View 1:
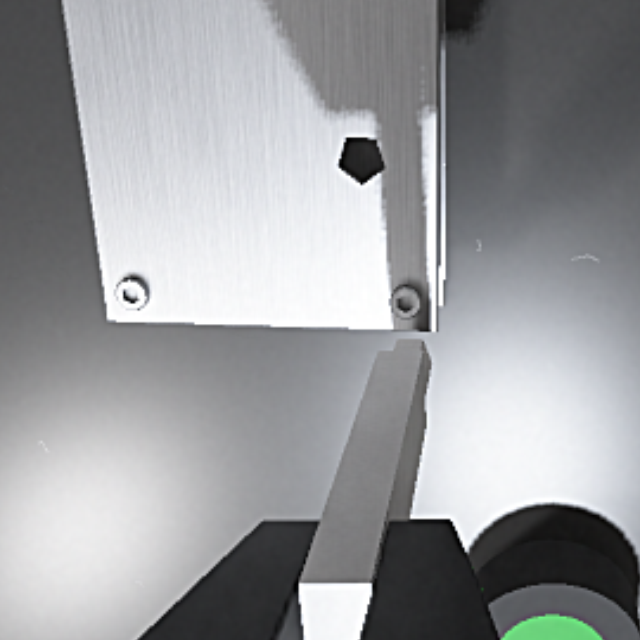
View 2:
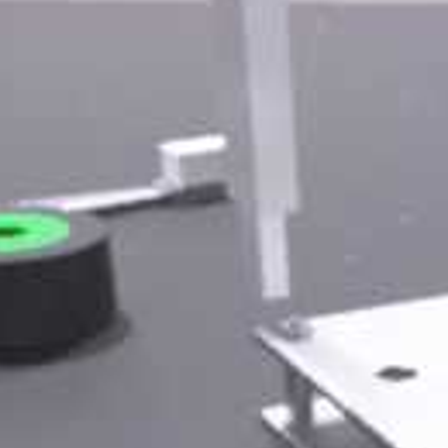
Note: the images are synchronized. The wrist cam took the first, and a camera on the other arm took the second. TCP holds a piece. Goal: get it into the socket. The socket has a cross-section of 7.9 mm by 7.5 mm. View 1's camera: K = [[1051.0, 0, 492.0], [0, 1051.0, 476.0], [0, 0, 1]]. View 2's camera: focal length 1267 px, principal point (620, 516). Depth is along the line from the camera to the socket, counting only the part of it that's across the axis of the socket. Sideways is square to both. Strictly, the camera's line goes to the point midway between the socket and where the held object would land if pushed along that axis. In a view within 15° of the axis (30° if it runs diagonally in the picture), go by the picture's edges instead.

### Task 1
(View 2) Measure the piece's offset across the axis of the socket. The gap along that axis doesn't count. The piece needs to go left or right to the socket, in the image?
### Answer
Right
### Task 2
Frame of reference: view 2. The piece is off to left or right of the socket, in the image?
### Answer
Left
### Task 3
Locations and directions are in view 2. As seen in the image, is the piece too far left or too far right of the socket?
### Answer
Too far left
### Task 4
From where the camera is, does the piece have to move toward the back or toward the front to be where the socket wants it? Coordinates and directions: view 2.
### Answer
front
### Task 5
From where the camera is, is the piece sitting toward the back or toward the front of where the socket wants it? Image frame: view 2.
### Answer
back
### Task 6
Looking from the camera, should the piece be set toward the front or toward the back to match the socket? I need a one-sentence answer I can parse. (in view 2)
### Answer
It should be set toward the front.
